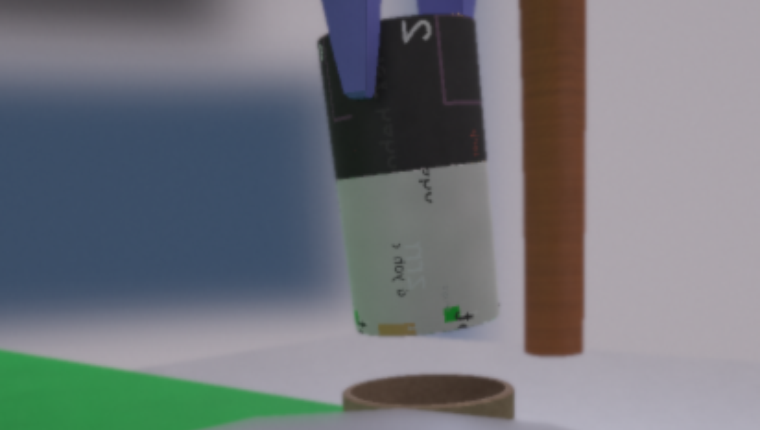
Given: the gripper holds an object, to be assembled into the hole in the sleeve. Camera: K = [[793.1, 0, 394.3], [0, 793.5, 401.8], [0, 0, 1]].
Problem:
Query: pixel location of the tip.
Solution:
(427, 321)
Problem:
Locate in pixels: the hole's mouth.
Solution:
(427, 388)
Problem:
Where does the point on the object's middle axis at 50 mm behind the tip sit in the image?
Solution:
(401, 87)
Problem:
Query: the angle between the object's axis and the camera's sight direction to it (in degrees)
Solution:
79.8 degrees
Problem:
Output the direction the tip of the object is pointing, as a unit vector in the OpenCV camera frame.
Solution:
[0.12, 0.96, 0.27]
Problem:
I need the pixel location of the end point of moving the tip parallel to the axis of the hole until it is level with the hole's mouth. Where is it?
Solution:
(429, 378)
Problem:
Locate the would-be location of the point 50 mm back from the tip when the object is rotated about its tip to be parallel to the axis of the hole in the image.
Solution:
(420, 88)
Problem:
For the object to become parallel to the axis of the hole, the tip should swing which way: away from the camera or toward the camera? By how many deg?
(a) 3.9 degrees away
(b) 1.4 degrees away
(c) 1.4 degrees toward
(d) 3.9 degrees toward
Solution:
d
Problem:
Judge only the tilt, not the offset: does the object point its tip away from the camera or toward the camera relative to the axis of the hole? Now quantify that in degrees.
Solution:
away, 3.9 degrees
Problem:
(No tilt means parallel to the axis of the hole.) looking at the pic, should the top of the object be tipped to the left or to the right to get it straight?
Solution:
right
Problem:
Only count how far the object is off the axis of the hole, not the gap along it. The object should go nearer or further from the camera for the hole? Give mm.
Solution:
Nearer, 11.9 mm.
